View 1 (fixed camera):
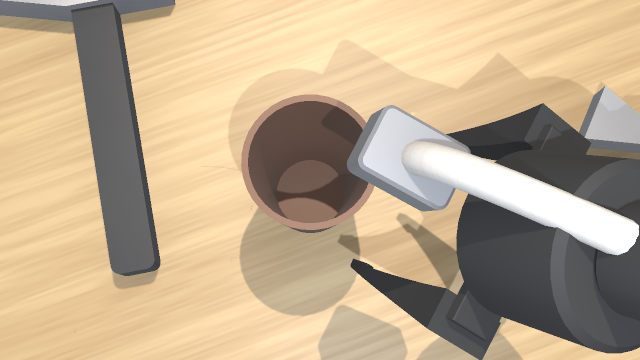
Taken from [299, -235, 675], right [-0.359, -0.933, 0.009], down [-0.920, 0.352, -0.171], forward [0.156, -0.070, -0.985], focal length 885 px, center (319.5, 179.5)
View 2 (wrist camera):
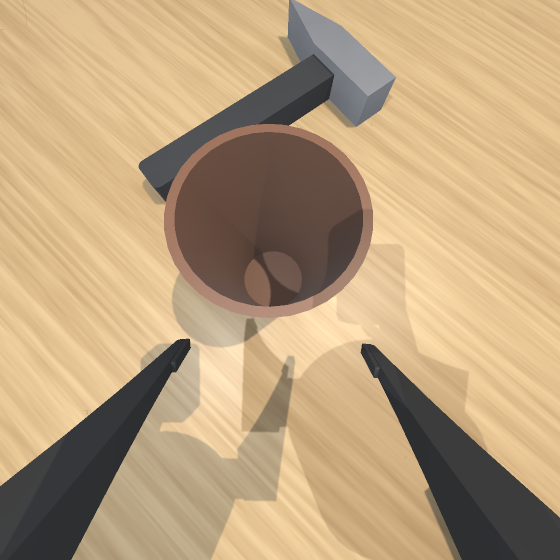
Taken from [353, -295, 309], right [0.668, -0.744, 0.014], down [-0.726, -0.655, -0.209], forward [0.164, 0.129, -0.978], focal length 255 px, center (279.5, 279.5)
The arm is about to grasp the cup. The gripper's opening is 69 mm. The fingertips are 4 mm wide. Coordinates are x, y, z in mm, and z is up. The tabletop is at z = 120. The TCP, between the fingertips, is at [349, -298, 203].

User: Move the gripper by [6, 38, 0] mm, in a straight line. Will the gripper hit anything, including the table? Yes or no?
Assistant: Yes

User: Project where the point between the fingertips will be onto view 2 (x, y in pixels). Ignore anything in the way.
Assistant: [219, 274]
